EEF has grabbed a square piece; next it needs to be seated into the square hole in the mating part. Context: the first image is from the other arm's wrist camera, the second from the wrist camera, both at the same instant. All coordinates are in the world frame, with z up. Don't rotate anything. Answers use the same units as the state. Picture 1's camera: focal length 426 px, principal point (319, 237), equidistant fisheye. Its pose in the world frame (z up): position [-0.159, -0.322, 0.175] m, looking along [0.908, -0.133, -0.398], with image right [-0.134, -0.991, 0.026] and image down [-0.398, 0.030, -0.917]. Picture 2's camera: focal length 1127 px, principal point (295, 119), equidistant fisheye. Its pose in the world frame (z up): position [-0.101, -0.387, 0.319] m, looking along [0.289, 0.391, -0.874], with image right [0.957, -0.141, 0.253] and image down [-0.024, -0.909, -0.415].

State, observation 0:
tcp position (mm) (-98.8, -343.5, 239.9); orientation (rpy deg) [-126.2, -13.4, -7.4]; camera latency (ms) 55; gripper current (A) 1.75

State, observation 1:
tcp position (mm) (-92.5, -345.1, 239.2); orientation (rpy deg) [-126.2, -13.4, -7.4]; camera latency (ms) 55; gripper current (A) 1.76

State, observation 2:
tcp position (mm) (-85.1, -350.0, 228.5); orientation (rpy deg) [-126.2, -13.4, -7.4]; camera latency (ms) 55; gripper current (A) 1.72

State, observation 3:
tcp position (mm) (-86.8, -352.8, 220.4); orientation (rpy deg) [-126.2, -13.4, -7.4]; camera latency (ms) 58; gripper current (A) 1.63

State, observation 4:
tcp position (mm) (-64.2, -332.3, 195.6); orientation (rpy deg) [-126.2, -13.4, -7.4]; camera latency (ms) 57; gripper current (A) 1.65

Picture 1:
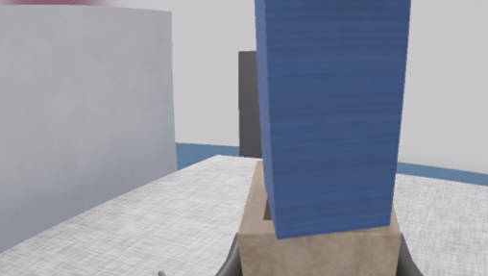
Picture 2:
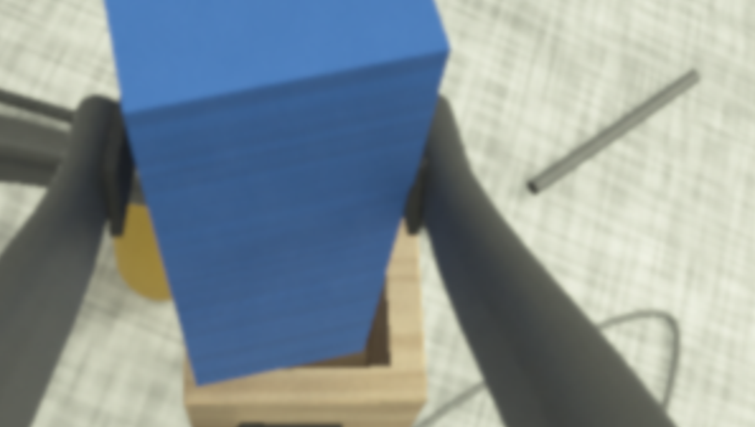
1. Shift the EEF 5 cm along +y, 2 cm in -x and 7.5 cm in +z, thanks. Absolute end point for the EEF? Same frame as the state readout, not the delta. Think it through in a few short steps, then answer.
Now at (-64.2, -332.3, 195.6)
Move by (-20.0, 50.0, 75.0)
x: -64.2 - 20.0 = -84.2
y: -332.3 + 50.0 = -282.3
z: 195.6 + 75.0 = 270.6
Answer: (-84.2, -282.3, 270.6)
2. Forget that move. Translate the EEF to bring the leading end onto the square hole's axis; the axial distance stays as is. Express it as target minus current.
(7.1, -0.1, 1.6)
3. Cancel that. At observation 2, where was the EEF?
(-85.1, -350.0, 228.5)
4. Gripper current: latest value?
1.65 A
